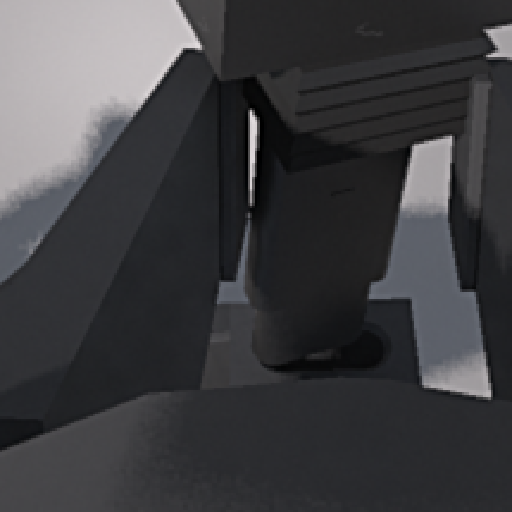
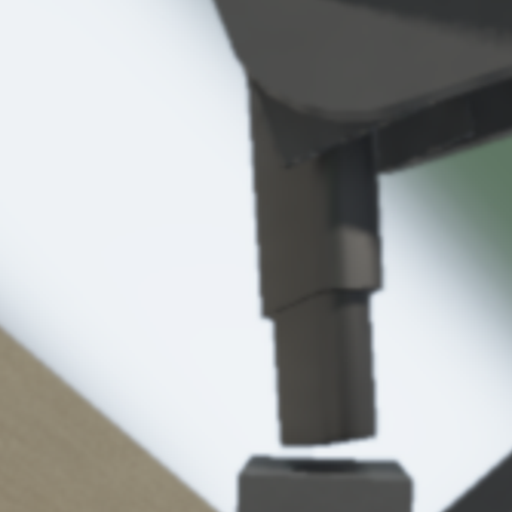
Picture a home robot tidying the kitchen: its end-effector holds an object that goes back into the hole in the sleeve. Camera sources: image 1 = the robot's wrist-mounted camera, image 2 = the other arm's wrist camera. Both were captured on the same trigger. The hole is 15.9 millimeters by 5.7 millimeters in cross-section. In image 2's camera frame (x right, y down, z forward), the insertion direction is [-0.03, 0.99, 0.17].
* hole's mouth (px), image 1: (323, 347)
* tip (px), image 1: (307, 339)
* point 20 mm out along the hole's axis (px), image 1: (324, 254)
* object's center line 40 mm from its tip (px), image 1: (342, 99)
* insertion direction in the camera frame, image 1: [0.01, 0.72, 0.69]
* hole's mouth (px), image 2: (324, 465)
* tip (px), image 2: (326, 444)
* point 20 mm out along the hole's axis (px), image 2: (335, 228)
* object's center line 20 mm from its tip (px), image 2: (313, 205)
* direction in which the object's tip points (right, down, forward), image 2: [0.06, 1.00, 0.06]
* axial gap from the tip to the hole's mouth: 2 mm
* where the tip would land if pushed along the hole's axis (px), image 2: (325, 467)
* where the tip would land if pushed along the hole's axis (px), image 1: (307, 347)

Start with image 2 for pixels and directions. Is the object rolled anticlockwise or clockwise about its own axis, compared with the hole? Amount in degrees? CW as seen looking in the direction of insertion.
anticlockwise, 21°

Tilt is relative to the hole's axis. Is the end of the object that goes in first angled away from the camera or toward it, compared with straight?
toward

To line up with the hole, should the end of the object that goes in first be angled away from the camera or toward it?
away

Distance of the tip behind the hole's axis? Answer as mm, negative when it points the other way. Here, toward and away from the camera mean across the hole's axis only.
-2

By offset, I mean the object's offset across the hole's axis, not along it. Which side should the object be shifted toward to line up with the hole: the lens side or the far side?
the far side

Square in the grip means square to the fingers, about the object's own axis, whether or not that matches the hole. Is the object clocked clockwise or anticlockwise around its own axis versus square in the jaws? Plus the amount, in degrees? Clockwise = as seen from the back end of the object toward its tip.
anticlockwise, 26°

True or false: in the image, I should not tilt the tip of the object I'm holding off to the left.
False

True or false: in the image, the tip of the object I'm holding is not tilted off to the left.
True

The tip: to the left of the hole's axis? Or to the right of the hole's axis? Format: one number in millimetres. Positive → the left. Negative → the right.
0

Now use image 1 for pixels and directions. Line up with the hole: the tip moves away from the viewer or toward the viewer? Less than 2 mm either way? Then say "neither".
neither
